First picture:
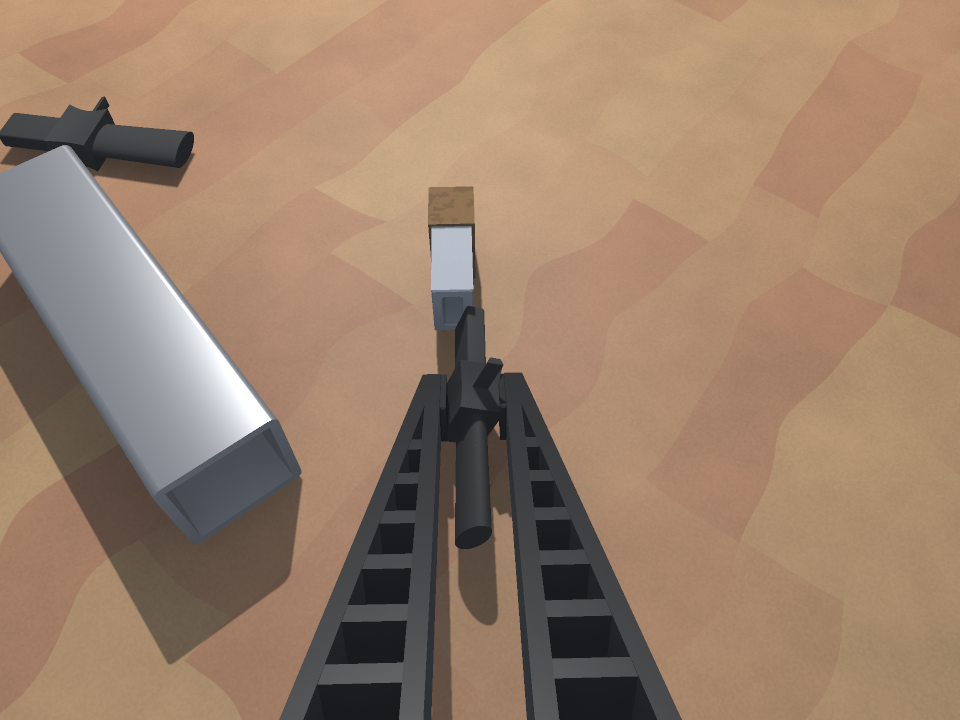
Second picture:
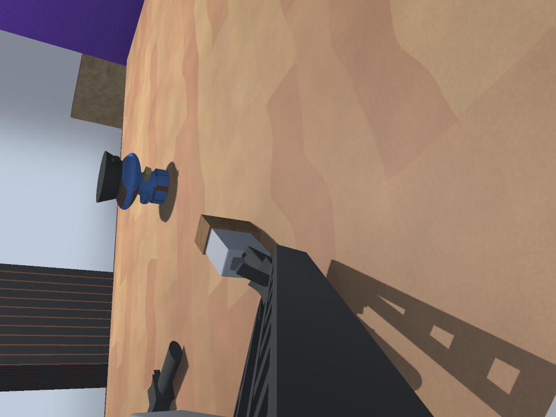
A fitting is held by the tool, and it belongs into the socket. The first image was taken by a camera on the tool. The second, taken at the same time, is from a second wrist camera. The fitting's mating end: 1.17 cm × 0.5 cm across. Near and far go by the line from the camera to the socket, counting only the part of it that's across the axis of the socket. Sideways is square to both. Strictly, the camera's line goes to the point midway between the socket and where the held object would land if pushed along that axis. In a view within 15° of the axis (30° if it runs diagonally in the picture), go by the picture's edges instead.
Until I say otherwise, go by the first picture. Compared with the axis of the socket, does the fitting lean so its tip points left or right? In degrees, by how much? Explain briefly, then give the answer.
Tip at [469, 319]
50 mm back along its center line: [472, 491]
If it were straight, that would be at [473, 491]
The difference has a component of 1.5 px left
At about 4.27 px/mm, that's 1.5 / 4.27 = 0.4 mm
Its tail end leans asin(0.4 / 50) = 0° that way
Answer: 0 degrees
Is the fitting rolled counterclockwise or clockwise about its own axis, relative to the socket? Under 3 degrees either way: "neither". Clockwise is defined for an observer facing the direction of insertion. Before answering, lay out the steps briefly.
Across its tip, its midline runs from [460, 317] to [477, 320]
Matched to the socket, that would run from [460, 319] to [478, 318]
So it's rolled about 18° clockwise
Answer: Clockwise
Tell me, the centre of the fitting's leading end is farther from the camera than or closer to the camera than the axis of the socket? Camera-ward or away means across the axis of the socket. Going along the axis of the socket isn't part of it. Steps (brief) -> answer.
The first picture: tip at [469, 319], socket at [453, 311]
The second picture: tip at [256, 256], socket at [246, 265]
Let g be the gap along the axis, d the offset away from the first picture's camera, and s the offset to the right in the first picture
s ≈ 4.2 mm
In the first picture it looks 2.1 mm out along the axis: 0.8 g + 0.6 d - 0.01 s = 2.1
In the second picture it looks 4.8 mm across the axis (right is positive): 0.64 d + 0.77 s = 4.8
Solving: g = 0.8 mm, d = 2.4 mm
Answer: Farther
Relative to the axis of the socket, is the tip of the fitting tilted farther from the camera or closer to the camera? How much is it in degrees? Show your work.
If it were straight, the fitting would be seen about 54° from end-on
It's seen about 54° from end-on
Its tail end leans 54 - 54 = 0°
Answer: 0 degrees
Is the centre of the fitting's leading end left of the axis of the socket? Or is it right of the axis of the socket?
Right
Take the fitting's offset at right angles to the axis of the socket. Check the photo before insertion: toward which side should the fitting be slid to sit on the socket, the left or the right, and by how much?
The left, 4.2 mm
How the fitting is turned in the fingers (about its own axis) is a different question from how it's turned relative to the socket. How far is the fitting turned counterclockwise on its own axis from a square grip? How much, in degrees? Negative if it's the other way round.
-18
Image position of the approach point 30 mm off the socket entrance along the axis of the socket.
[454, 409]
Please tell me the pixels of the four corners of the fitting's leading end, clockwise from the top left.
[467, 305], [484, 308], [471, 332], [454, 329]
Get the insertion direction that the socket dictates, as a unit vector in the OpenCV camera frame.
[-0.03, -0.84, 0.54]
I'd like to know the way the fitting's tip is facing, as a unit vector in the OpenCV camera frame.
[-0.03, -0.84, 0.54]
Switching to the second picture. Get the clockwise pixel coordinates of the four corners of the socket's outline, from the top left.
[233, 257], [262, 260], [259, 273], [230, 270]
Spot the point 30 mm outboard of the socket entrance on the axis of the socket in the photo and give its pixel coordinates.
[278, 305]
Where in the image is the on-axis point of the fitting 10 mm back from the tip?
[266, 268]
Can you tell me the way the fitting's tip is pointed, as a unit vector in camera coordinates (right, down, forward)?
[-0.41, -0.33, 0.85]
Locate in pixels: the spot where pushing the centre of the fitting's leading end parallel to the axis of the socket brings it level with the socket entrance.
[255, 255]
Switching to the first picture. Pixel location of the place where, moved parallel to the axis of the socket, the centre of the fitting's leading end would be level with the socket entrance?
[469, 316]
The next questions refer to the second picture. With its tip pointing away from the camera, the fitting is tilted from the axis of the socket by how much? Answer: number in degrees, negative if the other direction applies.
0
